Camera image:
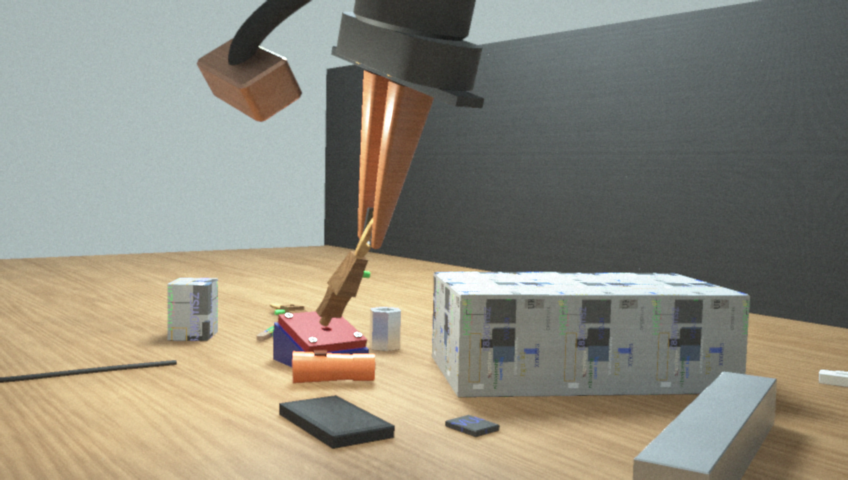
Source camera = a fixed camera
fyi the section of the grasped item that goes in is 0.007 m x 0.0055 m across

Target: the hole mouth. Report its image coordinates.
(326, 328)
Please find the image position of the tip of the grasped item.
(323, 323)
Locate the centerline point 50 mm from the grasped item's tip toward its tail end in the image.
(355, 263)
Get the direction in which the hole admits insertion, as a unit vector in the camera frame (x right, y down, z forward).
[-0.20, 0.93, 0.32]
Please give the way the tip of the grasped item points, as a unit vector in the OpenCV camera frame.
[-0.46, 0.83, 0.32]
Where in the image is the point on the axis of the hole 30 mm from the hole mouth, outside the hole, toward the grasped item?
(333, 292)
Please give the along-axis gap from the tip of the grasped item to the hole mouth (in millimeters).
28 mm
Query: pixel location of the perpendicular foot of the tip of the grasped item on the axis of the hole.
(332, 294)
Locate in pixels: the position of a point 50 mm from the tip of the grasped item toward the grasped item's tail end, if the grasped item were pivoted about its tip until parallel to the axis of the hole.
(335, 255)
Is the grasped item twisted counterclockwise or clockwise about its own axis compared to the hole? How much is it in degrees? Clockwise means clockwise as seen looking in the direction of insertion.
Unclear from this view: probably between 23° clockwise and 22° counterclockwise. A closer look or another angle would help.
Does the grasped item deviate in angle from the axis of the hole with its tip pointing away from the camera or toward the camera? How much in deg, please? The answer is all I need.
away, 2°
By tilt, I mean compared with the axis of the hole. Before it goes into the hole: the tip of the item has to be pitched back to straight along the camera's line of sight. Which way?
Toward the lens
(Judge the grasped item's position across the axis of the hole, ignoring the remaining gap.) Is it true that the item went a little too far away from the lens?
No
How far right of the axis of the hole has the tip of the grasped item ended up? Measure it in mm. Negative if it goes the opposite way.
-3
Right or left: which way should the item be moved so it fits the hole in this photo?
right
